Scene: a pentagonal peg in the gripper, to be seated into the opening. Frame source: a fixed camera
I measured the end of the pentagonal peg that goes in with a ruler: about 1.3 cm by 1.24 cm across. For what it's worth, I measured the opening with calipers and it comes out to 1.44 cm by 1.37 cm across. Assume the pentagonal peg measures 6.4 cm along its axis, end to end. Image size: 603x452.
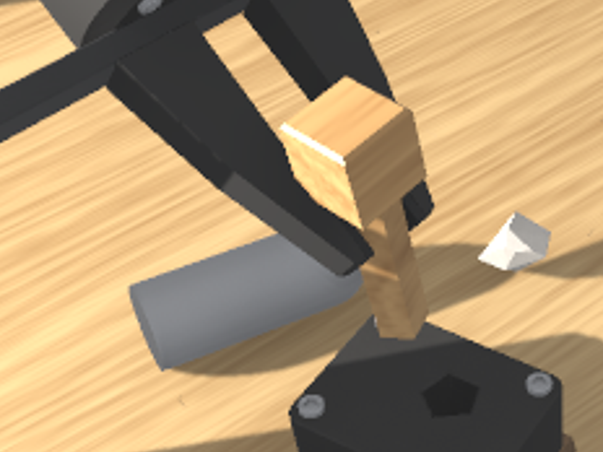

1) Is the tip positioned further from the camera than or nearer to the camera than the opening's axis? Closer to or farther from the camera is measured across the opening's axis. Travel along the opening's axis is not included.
Further
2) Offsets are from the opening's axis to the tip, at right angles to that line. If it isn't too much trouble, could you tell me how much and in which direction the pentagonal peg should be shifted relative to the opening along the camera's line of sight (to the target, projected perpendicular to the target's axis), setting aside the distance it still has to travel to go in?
2.0 mm toward the camera
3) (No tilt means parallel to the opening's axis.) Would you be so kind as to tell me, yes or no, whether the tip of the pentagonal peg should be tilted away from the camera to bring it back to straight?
No
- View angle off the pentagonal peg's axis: 41°
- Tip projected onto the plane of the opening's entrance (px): [411, 393]
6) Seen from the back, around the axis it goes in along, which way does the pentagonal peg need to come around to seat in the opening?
Counterclockwise
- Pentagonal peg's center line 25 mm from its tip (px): [381, 248]
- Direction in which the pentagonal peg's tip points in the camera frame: [0.10, 0.62, 0.77]
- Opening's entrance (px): [450, 394]
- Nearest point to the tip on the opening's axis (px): [442, 322]
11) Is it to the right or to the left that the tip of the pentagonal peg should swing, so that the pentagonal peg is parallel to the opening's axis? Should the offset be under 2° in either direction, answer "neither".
Left
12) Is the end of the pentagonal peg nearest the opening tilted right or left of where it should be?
right
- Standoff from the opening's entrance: 26.7 mm
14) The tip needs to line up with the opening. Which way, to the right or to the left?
Right
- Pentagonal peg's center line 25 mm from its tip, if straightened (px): [390, 243]
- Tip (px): [401, 320]
